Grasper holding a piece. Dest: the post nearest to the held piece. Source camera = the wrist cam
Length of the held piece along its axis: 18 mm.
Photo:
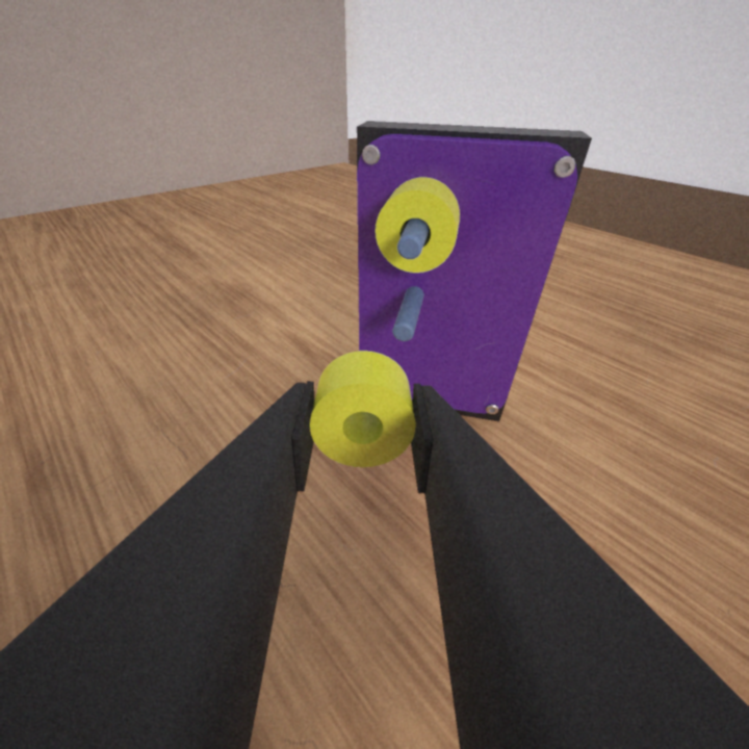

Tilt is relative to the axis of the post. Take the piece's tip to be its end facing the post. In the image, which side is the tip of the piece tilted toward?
Left

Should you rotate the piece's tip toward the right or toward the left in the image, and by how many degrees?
Toward the right, 11°

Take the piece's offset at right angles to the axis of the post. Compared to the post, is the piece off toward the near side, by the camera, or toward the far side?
Toward the far side, 1.7 mm.

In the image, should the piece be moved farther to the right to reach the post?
Yes

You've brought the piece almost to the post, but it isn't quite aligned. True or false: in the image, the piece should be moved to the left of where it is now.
False

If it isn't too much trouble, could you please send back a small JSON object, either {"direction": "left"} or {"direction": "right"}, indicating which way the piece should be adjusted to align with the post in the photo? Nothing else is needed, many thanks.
{"direction": "right"}

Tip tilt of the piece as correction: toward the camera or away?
As correction, the tip should be tilted 13° toward the camera.

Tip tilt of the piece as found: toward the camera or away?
As found, the tip is tilted 13° away from the camera.

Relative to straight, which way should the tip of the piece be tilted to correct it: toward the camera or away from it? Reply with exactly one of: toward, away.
toward
